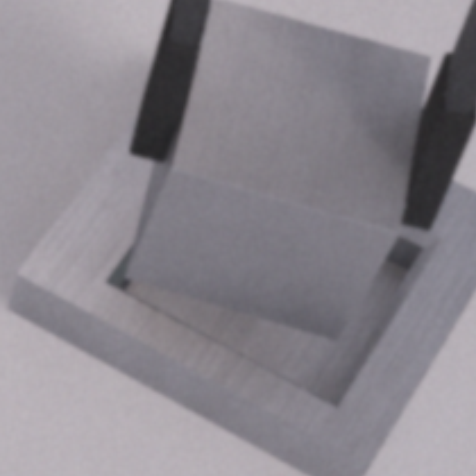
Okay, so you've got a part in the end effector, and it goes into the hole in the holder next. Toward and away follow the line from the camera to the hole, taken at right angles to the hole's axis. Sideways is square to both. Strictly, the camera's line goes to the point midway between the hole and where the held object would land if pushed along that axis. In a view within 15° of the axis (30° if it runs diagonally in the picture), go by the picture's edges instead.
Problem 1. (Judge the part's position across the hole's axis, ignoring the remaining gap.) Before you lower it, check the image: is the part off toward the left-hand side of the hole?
Yes
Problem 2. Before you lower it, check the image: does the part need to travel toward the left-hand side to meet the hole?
No
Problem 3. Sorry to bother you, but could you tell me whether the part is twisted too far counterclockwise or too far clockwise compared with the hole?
Counterclockwise
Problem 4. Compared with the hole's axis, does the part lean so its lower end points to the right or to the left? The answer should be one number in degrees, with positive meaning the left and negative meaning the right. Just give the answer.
3
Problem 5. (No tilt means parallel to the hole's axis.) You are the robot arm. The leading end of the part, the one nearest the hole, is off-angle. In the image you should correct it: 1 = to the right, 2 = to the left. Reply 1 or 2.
1
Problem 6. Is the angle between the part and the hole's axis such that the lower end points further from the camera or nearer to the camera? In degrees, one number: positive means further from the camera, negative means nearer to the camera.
5
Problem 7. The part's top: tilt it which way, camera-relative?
Away from the camera.
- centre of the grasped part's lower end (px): (248, 223)
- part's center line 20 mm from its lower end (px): (279, 159)
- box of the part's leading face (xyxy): [124, 112, 369, 341]
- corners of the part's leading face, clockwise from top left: (165, 112), (369, 170), (336, 341), (124, 278)
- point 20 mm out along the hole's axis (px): (303, 189)
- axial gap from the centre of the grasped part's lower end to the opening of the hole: 7.4 mm
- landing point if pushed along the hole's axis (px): (239, 249)
